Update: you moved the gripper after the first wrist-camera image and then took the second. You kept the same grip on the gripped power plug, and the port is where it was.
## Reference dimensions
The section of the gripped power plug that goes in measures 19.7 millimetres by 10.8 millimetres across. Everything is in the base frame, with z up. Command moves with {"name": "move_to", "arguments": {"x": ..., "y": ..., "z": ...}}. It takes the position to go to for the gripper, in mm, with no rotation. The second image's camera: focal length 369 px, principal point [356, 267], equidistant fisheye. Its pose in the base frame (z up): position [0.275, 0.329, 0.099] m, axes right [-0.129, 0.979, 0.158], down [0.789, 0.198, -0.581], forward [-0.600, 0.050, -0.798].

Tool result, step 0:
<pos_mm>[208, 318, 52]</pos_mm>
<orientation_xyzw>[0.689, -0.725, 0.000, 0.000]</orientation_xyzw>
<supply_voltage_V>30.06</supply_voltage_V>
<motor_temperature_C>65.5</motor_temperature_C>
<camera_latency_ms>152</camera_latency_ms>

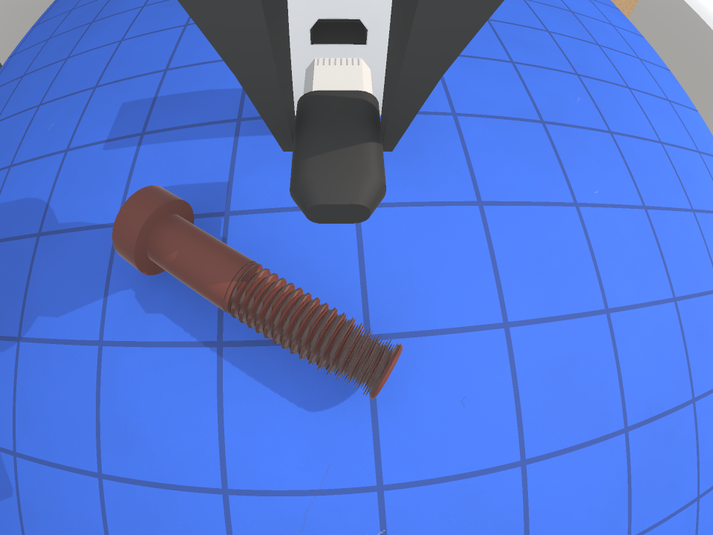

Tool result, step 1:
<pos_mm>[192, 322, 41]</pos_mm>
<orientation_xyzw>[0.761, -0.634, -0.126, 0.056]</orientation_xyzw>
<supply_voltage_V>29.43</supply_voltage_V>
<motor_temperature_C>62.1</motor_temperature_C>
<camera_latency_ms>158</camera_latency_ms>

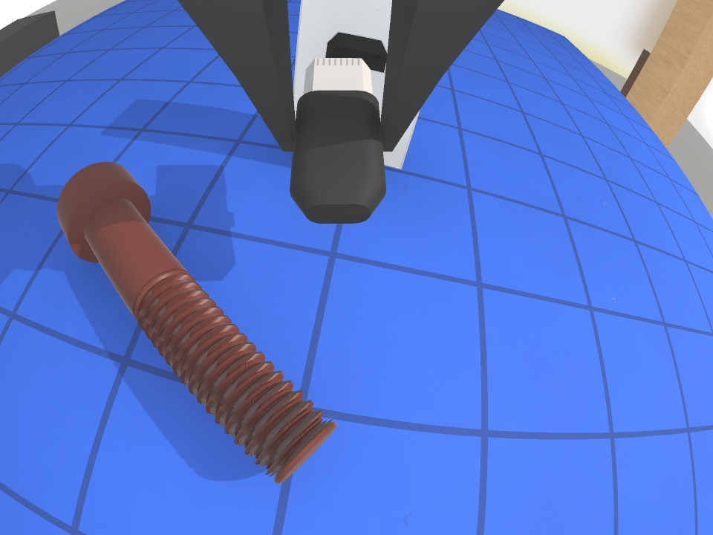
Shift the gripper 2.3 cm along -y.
{"name": "move_to", "arguments": {"x": 192, "y": 299, "z": 41}}
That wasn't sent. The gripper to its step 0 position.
{"name": "move_to", "arguments": {"x": 208, "y": 318, "z": 52}}
